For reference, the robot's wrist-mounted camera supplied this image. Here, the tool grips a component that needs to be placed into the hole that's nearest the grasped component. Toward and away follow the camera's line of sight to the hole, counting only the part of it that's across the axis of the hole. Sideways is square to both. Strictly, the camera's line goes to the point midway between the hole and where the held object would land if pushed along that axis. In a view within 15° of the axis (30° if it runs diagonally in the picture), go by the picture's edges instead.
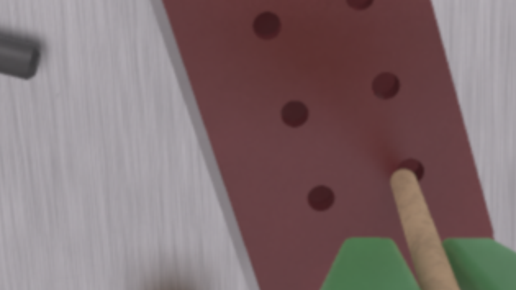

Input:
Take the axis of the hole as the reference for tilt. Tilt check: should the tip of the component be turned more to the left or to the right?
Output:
left
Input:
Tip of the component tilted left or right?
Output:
Right
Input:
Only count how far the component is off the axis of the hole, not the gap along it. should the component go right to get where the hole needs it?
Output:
yes
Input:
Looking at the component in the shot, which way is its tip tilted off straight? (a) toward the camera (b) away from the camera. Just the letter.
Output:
b
